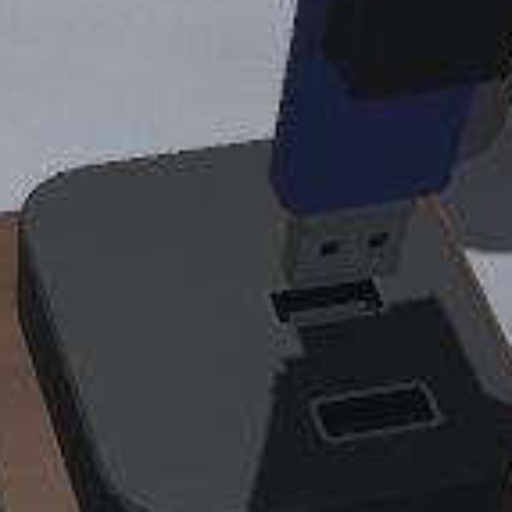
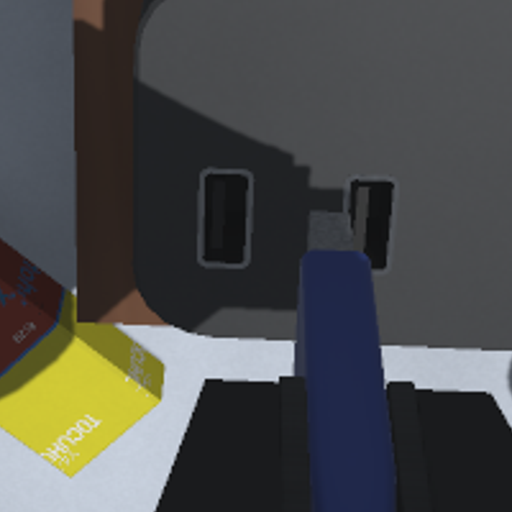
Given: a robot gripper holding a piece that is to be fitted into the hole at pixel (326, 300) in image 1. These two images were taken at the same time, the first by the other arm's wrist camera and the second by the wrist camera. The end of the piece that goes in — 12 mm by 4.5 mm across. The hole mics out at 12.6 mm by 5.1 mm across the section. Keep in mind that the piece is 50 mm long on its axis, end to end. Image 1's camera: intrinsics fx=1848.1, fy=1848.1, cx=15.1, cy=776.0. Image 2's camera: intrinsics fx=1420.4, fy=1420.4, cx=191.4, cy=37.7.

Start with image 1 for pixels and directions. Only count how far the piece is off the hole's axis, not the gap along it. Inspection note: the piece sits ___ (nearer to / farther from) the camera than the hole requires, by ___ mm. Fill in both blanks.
Nearer to, 6 mm

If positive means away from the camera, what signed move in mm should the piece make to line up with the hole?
+6 mm

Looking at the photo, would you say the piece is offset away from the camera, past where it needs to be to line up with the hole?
No
